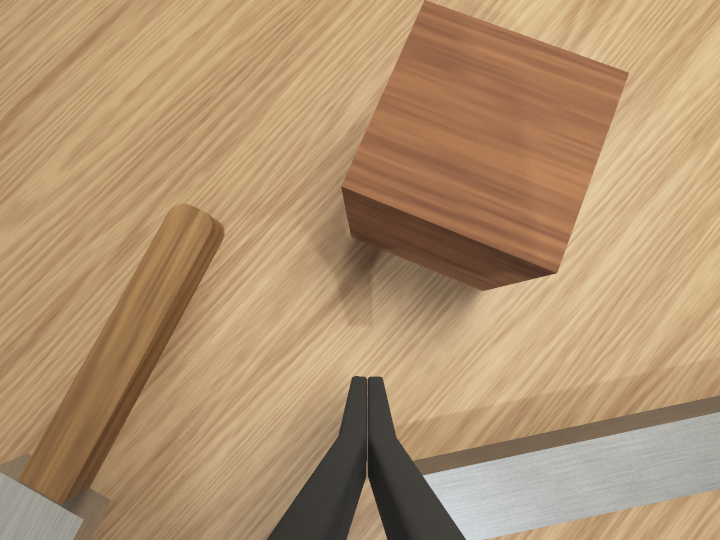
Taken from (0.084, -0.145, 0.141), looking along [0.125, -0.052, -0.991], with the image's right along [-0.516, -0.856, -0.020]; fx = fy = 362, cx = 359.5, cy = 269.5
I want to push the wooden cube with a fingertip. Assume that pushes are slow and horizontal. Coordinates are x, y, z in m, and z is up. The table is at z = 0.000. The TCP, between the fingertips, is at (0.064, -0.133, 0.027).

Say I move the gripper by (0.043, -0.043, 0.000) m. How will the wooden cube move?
It slides, and turns clockwise by about 15° (seen from above).

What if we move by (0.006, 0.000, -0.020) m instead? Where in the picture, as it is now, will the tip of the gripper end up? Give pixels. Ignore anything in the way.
(359, 369)

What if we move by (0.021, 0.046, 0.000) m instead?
(202, 414)

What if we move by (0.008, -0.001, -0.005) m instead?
(356, 367)

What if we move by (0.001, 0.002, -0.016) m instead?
(362, 386)

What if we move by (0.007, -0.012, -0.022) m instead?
(384, 350)
